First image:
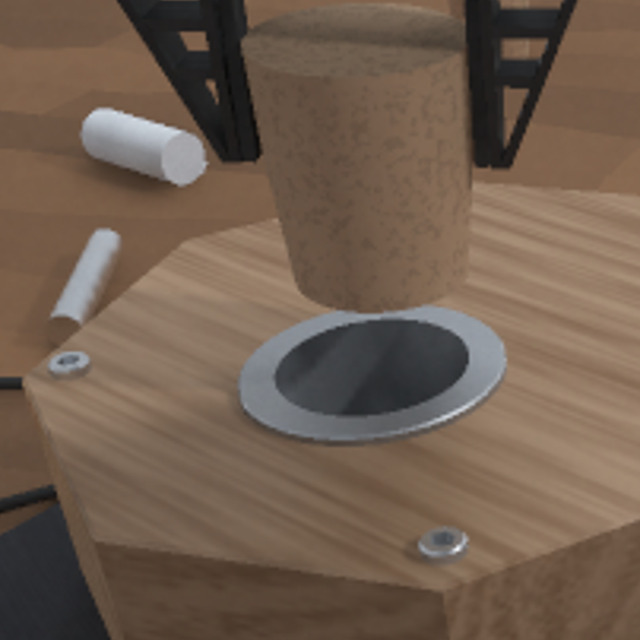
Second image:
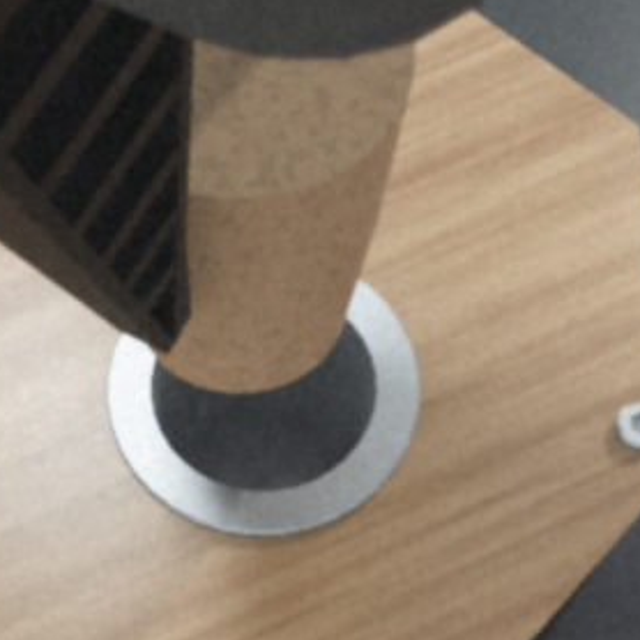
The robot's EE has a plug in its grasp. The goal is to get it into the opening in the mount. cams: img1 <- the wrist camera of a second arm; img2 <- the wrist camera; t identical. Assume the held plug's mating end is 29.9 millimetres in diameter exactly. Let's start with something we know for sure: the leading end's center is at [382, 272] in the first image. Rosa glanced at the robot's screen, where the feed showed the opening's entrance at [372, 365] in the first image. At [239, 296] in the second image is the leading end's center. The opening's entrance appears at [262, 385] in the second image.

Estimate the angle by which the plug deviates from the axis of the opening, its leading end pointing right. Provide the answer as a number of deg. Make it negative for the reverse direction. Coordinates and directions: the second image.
-1.3

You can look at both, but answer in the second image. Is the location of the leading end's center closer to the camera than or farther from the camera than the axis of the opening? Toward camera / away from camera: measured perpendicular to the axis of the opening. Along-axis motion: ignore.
farther

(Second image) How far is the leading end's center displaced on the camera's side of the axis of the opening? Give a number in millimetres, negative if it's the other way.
-4.6

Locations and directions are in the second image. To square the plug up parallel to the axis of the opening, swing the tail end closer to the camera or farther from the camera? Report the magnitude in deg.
2.3° closer

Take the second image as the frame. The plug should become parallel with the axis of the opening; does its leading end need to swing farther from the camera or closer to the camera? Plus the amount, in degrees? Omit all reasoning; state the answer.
2.3° farther

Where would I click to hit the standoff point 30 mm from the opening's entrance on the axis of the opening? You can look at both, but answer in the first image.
[342, 186]

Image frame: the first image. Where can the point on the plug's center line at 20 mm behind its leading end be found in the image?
[369, 149]

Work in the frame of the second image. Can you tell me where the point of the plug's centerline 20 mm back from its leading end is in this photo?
[238, 179]

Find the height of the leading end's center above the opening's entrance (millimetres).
13.7

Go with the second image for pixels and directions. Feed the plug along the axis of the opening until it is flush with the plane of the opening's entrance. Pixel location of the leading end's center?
[242, 355]

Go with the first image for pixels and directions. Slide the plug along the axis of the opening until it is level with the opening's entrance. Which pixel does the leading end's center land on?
[394, 350]
